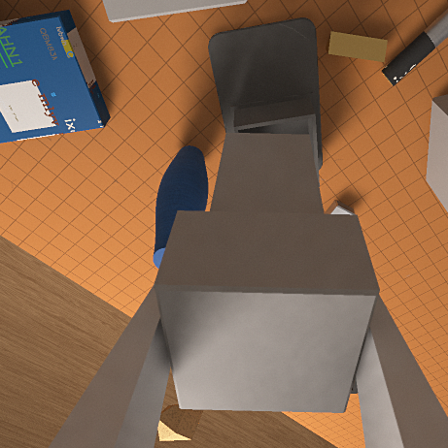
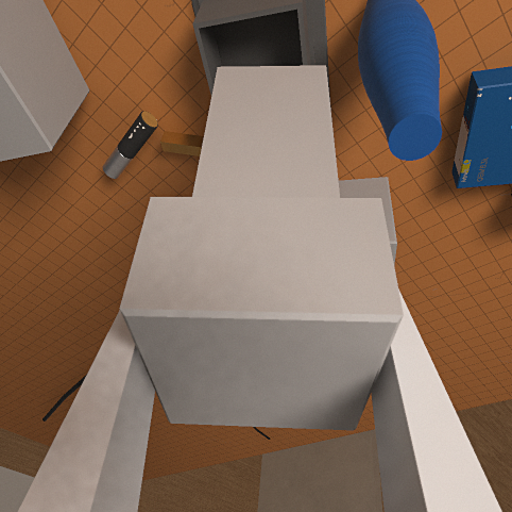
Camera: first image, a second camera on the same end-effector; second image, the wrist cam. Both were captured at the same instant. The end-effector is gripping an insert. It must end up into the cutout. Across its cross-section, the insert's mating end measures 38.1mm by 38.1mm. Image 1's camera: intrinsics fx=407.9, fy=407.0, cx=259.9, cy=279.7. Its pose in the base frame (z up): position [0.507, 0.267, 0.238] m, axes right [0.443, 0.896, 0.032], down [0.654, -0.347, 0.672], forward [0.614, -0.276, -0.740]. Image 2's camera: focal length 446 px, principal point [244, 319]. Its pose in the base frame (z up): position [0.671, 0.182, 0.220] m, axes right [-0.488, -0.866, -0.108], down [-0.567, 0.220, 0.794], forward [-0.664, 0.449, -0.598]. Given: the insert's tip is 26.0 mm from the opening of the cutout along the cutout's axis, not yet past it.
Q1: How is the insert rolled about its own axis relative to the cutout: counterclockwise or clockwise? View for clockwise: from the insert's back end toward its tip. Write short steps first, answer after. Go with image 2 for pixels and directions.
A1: Across its tip, its midline runs from [221, 118] to [320, 117]
Matched to the cutout, that would run from [223, 125] to [320, 109]
So it's rolled about 10° clockwise
Answer: Clockwise
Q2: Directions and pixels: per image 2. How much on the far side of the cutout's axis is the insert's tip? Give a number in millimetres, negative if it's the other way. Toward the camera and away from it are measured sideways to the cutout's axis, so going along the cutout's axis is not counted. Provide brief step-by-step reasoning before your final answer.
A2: Image 2: tip at [270, 117], cutout at [255, 71]
Image 1: tip at [266, 172], cutout at [279, 158]
Let g be the gap along the axis, d the offset away from image 2's camera, and s the offset to the right in image 2
s ≈ 9.0 mm
In image 2 it looks 14.1 mm out along the axis: 0.41 g + 0.91 d - 0.05 s = 14.1
In image 1 it looks 5.2 mm out along the axis: 0.44 g - 0.84 d - 0.31 s = 5.2
Solving: g = 26.2 mm, d = 4.2 mm
Answer: 4.2
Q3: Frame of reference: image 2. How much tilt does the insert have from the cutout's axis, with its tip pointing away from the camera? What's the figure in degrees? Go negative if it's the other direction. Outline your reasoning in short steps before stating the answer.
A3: If it were straight, the insert would be seen about 29° from end-on
It's seen about 30° from end-on
Its back end leans 30 - 29 = 1° away from the camera, so its tip points toward the camera
Answer: -1
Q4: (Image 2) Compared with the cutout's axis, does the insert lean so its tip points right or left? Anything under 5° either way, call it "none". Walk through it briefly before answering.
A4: Tip at [270, 117]
50 mm back along its center line: [267, 202]
If it were straight, that would be at [259, 200]
The difference has a component of 8.2 px right
At about 3.13 px/mm, that's 8.2 / 3.13 = 2.6 mm
Its back end leans asin(2.6 / 50) = 3° that way, so its tip points left
Answer: none
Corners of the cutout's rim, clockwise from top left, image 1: [237, 130], [311, 118], [316, 184], [250, 194]
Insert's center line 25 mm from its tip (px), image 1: [266, 197]
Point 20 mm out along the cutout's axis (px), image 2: [251, 95]
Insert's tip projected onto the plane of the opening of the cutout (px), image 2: [275, 85]
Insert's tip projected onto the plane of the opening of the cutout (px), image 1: [264, 149]
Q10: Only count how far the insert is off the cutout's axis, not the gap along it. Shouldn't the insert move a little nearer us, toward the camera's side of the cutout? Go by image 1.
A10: No
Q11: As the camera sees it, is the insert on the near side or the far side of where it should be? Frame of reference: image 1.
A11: the near side
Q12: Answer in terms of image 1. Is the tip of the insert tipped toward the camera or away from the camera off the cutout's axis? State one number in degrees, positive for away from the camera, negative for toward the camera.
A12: 2
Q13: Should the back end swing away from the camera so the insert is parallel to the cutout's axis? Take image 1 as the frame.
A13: Yes
